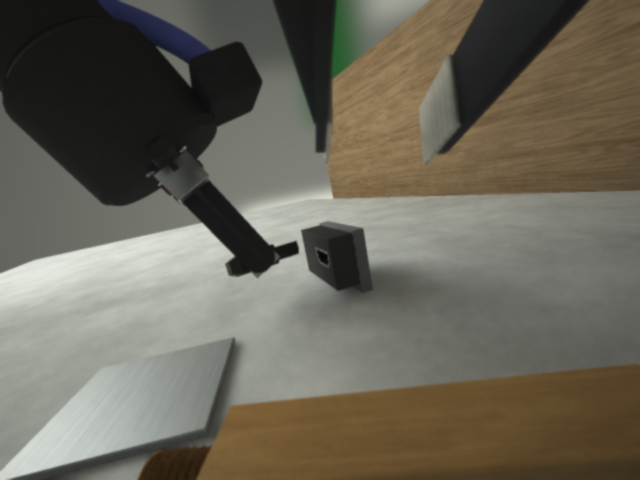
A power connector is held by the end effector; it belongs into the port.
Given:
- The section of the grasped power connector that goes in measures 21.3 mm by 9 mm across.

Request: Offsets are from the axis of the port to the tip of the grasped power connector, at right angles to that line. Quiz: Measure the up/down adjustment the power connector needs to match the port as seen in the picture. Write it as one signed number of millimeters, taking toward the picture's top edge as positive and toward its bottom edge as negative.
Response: -11.5 mm
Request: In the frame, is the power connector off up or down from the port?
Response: up
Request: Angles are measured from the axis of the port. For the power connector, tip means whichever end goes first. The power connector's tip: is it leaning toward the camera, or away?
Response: away
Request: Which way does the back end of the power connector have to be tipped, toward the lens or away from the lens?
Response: Away from the lens
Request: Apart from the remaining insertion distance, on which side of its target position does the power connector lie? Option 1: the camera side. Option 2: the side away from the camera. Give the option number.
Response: 2
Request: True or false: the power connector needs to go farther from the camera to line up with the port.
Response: False
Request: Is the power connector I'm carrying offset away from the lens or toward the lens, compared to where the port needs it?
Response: It's offset away from the lens.
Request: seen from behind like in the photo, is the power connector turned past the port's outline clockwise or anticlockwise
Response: anticlockwise
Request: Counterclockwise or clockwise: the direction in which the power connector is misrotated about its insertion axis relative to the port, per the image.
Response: counterclockwise
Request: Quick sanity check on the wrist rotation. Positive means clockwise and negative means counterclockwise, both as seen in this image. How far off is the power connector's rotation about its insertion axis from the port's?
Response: -16°
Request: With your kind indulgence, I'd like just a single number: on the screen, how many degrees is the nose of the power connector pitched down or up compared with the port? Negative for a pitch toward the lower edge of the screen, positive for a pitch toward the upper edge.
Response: +2°
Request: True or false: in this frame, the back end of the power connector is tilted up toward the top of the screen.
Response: False
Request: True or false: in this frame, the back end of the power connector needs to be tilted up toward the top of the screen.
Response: True
